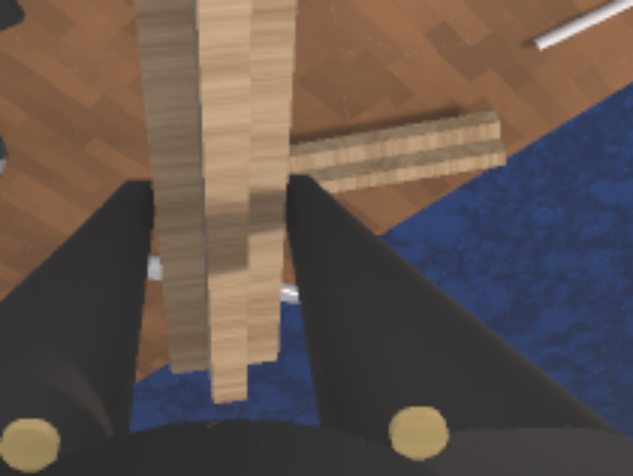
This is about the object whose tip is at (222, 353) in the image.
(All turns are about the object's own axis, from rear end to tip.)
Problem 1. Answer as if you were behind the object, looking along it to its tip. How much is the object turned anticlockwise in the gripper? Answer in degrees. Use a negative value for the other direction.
6
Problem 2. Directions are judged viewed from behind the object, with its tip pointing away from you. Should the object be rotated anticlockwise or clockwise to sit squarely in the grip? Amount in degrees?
Clockwise, 6°
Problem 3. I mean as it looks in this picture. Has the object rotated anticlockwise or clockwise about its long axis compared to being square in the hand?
Anticlockwise
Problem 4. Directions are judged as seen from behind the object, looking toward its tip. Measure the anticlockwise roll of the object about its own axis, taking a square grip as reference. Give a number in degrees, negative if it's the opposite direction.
6
